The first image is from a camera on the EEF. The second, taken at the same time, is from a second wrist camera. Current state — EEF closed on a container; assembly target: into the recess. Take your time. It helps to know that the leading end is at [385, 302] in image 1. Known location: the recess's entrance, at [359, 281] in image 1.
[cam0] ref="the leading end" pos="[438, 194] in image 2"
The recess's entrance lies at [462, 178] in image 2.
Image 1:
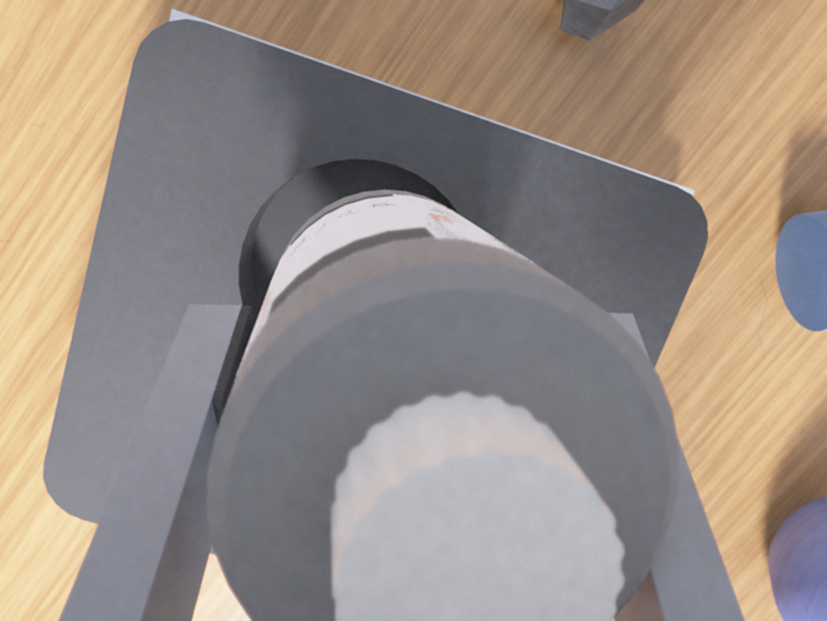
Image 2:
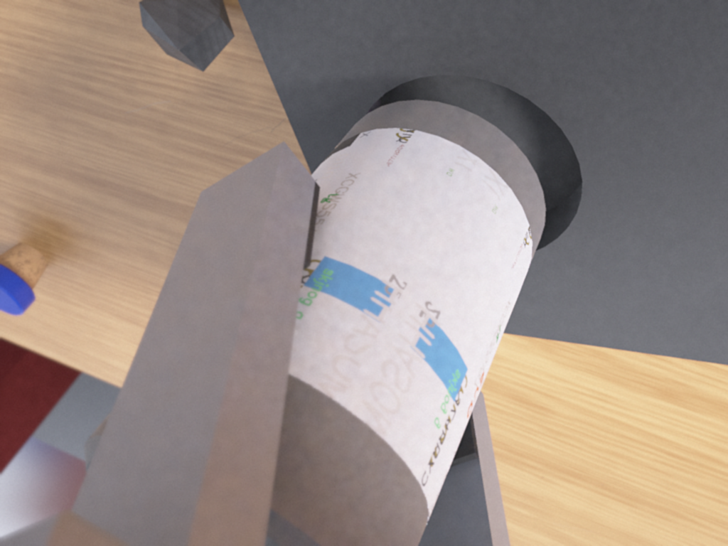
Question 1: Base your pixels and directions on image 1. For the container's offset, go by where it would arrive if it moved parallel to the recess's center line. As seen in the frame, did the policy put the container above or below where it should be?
Below

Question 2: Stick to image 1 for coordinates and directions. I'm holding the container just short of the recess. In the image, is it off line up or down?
down

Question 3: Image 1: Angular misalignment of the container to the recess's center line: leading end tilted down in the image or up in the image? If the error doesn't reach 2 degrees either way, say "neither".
neither

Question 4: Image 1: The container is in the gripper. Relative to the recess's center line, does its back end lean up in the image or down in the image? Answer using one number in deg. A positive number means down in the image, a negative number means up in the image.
0.0

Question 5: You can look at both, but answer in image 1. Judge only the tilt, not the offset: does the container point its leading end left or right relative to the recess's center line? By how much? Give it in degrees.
Left, 4.9 degrees

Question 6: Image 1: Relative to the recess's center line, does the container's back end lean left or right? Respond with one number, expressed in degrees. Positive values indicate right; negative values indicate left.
4.9
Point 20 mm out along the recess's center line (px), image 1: [355, 301]
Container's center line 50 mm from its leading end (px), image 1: [413, 384]
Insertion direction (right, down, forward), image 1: [-0.03, -0.25, 0.97]
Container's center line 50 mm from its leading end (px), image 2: [334, 366]
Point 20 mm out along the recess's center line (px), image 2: [435, 236]
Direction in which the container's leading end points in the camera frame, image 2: [0.43, -0.66, 0.62]
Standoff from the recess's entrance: 13 mm
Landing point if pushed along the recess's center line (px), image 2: [456, 157]
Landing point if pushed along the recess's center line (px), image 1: [385, 288]
